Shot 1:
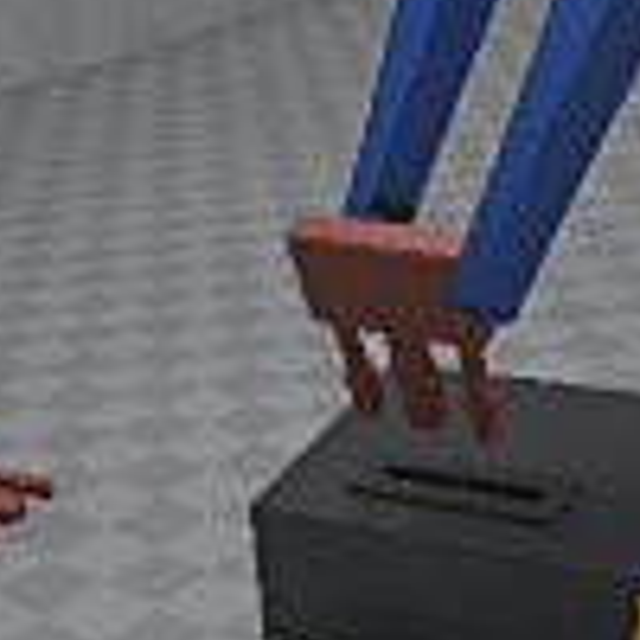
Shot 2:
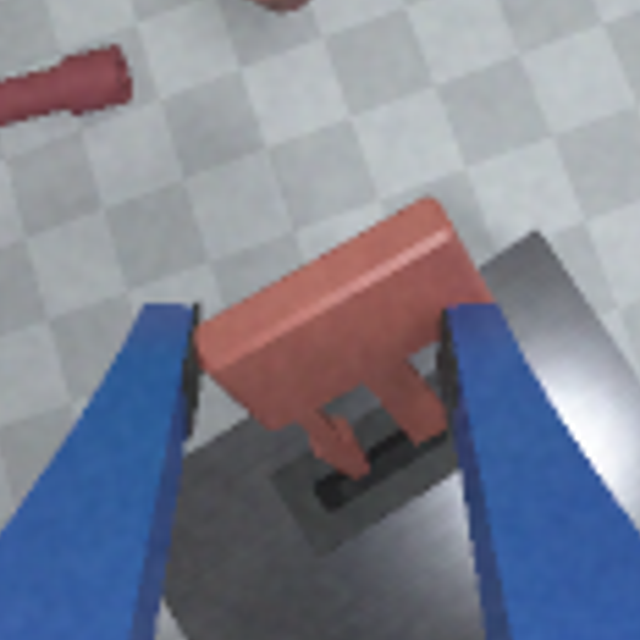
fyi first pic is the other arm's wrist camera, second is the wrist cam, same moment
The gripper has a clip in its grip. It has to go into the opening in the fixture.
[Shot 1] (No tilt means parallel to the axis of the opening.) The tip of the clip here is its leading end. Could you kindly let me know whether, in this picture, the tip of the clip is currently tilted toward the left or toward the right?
The tip is tilted toward the right.

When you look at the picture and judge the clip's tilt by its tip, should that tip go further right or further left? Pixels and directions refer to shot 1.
The tip should go further left.

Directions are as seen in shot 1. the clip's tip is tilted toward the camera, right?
no

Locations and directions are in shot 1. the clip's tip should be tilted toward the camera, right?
yes

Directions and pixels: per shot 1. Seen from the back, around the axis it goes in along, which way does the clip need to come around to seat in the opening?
Counterclockwise

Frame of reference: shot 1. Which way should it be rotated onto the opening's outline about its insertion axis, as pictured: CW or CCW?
CCW

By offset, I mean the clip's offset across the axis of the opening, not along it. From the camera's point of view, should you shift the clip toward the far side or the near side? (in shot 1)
The near side

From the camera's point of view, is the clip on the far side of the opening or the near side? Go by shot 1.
The far side

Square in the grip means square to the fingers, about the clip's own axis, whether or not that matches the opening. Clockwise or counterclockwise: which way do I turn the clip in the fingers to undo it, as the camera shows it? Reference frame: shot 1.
clockwise

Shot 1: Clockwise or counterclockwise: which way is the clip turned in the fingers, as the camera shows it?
counterclockwise

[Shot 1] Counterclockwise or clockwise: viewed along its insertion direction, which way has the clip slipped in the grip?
It has slipped counterclockwise in the grip.

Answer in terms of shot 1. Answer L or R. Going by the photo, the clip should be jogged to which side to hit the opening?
R

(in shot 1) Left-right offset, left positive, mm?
5.9 mm
